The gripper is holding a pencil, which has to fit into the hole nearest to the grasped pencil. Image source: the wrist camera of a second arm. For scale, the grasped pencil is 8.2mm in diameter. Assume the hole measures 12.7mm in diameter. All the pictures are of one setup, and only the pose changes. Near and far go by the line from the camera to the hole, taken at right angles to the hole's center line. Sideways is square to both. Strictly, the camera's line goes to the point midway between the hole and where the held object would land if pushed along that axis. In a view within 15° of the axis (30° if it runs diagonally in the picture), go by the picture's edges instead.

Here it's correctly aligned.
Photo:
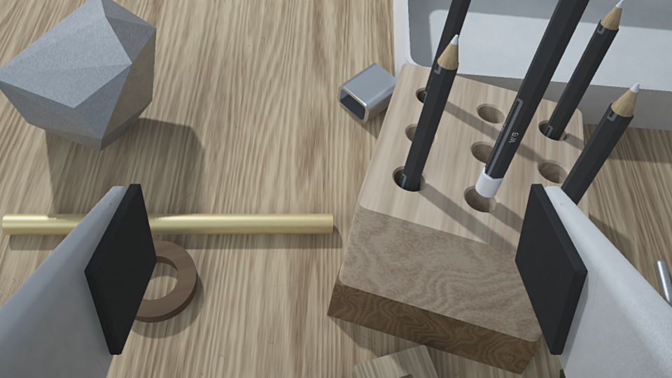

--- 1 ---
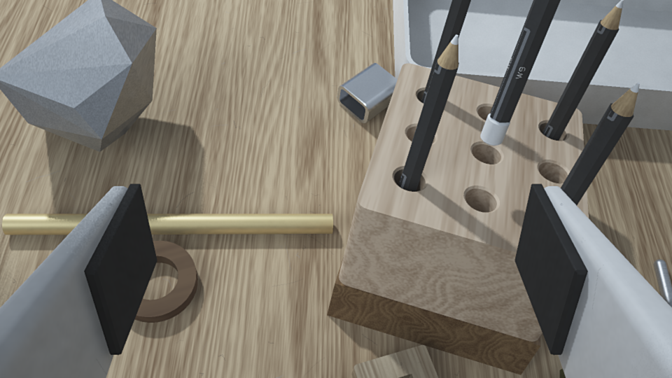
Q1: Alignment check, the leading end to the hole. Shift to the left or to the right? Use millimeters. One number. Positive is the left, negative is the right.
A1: -6
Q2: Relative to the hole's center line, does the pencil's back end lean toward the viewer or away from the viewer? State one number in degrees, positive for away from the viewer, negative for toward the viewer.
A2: 5.0
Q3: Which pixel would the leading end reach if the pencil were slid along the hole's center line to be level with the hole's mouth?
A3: [471, 184]
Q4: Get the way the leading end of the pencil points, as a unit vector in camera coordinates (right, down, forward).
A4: [-0.15, 0.75, 0.64]

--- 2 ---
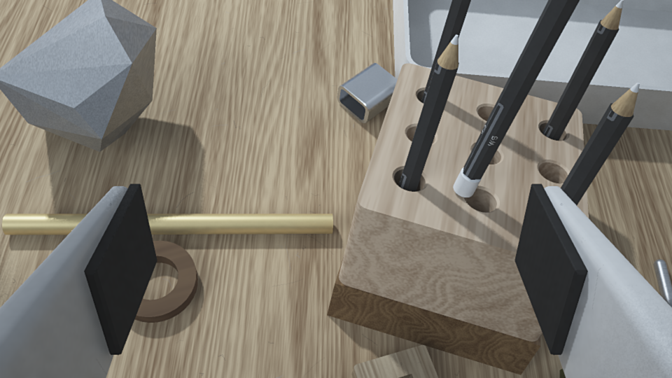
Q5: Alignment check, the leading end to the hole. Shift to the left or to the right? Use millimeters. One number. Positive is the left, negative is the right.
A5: -8
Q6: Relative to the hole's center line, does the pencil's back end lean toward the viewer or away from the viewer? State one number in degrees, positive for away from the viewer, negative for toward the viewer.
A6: -0.2
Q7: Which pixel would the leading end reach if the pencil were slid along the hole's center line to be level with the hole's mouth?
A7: [462, 191]
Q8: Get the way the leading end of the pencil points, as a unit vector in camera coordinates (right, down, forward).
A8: [-0.19, 0.66, 0.72]

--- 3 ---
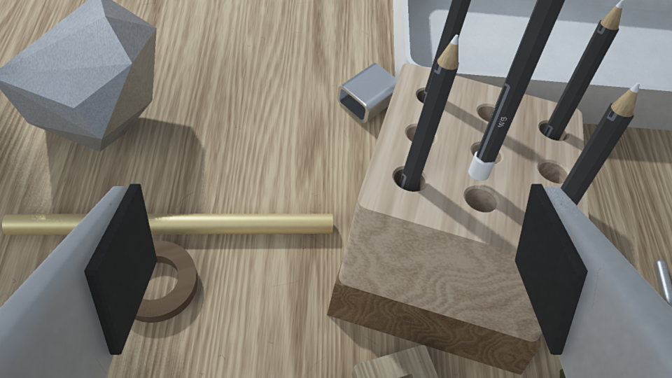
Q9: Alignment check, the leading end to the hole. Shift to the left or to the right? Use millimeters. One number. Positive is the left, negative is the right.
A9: -5
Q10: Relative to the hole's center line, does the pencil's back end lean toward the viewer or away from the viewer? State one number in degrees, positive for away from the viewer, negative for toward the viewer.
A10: -2.3
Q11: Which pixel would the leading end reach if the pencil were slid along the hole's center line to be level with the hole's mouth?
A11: [474, 184]
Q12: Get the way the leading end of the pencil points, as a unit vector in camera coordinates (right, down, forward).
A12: [-0.11, 0.67, 0.73]

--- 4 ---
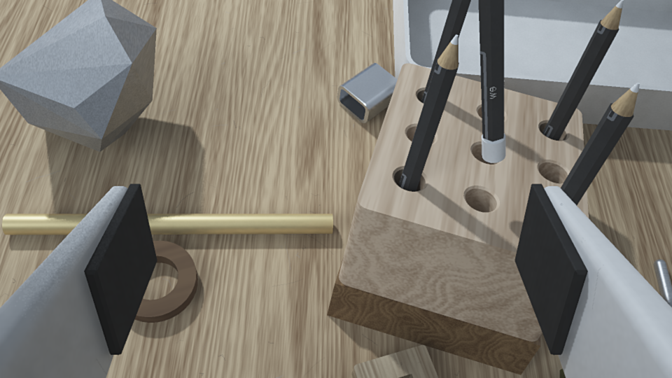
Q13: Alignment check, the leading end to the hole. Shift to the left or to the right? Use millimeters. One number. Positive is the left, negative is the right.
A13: -2
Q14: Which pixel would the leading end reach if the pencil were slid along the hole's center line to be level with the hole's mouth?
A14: [475, 197]
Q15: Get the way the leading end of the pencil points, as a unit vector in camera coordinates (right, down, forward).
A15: [0.19, 0.73, 0.65]

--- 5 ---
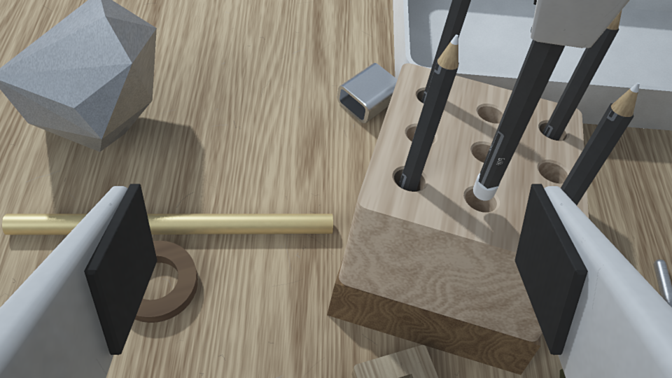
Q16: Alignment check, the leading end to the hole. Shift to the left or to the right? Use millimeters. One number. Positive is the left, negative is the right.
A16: 0
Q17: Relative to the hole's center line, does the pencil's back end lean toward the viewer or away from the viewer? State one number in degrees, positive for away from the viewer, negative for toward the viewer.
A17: -20.9
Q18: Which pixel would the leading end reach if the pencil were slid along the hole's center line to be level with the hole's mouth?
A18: [477, 206]
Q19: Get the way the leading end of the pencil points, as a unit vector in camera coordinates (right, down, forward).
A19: [0.04, 0.44, 0.90]

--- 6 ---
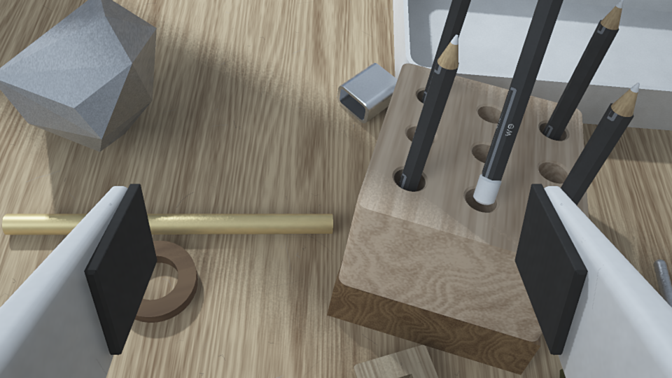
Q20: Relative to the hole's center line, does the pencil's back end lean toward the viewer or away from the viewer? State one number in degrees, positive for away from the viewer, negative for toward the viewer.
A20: 18.9
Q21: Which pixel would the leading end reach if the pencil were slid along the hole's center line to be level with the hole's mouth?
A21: [481, 204]
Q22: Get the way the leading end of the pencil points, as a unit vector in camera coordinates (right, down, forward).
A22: [-0.19, 0.88, 0.43]

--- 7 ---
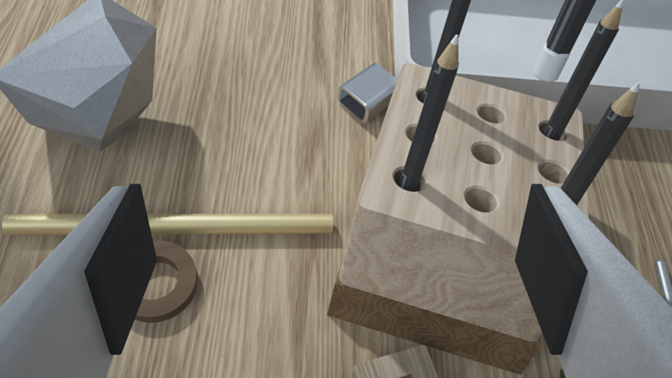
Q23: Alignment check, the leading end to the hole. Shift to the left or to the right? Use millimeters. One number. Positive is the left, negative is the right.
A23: 2
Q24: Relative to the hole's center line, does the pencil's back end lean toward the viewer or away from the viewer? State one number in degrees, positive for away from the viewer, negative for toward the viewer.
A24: 0.1
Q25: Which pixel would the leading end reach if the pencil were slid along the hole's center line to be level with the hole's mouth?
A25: [484, 202]
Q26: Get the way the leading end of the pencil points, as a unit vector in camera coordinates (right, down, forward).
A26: [-0.14, 0.69, 0.71]
